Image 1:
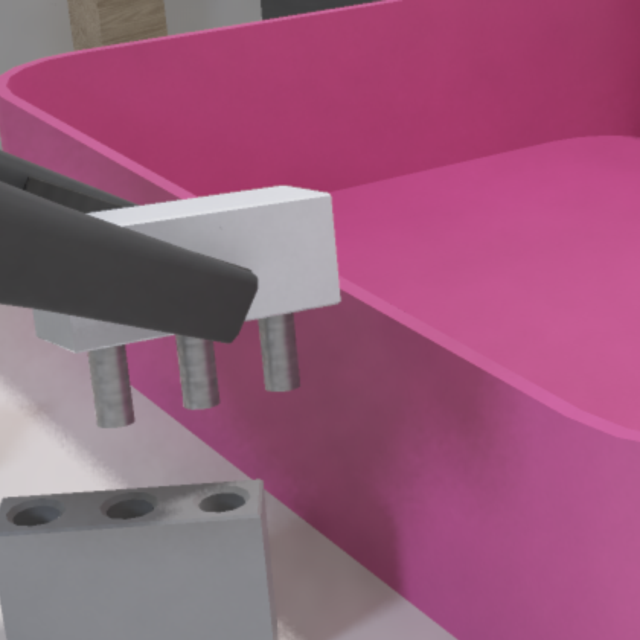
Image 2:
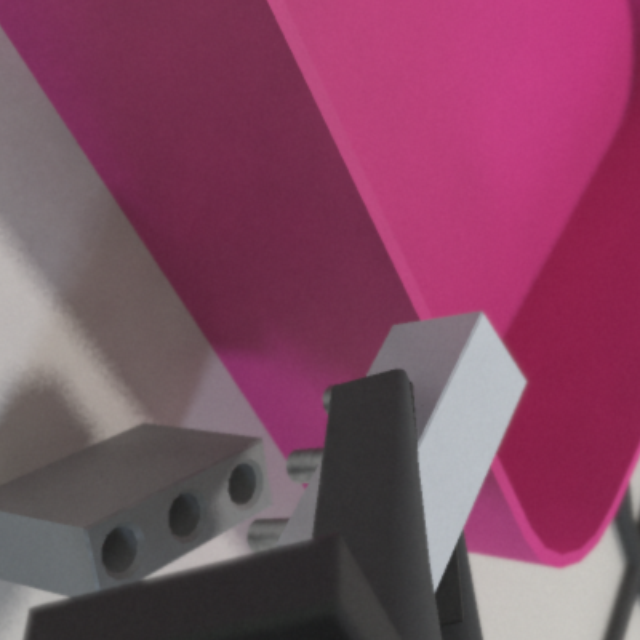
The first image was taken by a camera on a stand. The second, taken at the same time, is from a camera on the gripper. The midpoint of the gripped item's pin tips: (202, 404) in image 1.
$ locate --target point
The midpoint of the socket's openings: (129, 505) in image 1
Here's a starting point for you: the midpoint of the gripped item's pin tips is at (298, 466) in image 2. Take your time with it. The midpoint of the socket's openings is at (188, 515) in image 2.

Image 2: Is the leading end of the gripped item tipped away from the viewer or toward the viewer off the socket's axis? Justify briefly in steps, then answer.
If it were straight, the gripped item would be seen about 52° from end-on
It's seen about 47° from end-on
Its tail end leans 52 - 47 = 5° toward the viewer, so its leading end points away from the viewer
Answer: Away

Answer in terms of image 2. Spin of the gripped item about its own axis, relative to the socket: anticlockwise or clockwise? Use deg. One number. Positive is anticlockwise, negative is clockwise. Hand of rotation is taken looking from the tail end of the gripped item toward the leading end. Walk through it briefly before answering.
Across its leading end, its midline runs from (252, 549) to (340, 390)
Matched to the socket, that would run from (227, 504) to (360, 433)
So it's rolled about 30° anticlockwise
Answer: 30

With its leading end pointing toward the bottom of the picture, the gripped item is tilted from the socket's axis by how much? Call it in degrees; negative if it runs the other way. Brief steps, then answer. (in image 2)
Leading end at (298, 466)
20 mm back along its center line: (415, 457)
If it were straight, that would be at (422, 484)
The difference has a component of 24.2 px toward the top of the picture
At about 7.99 px/mm, that's 24.2 / 7.99 = 3.0 mm
Its tail end leans asin(3.0 / 20) = 9° that way, so its leading end points toward the bottom of the picture
Answer: 9

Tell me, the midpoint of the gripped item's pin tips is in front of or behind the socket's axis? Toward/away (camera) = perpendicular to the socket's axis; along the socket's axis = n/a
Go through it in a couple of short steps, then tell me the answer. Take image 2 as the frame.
Image 2: leading end at (298, 466), socket at (188, 515)
Image 1: leading end at (202, 404), socket at (129, 505)
Let g be the gap along the axis, d the offset away from image 2's camera, and s the offset downward in image 2
s ≈ -9.0 mm
In image 2 it looks 13.1 mm out along the axis: 0.73 g + 0.68 d + 0.03 s = 13.1
In image 1 it looks 11.8 mm out along the axis: 0.89 g - 0.27 d - 0.37 s = 11.8
Solving: g = 11.7 mm, d = 7.1 mm
Answer: Behind

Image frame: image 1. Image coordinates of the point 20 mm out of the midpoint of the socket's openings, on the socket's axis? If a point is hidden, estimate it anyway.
(110, 367)

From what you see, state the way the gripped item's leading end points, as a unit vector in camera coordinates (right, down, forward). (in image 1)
[0.05, 0.96, 0.26]

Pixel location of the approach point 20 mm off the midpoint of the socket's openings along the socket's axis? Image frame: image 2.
(304, 537)

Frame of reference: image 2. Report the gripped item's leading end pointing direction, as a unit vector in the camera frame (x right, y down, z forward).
[-0.78, 0.04, 0.62]

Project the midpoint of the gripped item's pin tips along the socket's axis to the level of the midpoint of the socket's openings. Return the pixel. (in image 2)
(233, 457)

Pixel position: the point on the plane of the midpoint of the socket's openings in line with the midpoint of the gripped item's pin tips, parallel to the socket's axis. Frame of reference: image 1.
(211, 483)
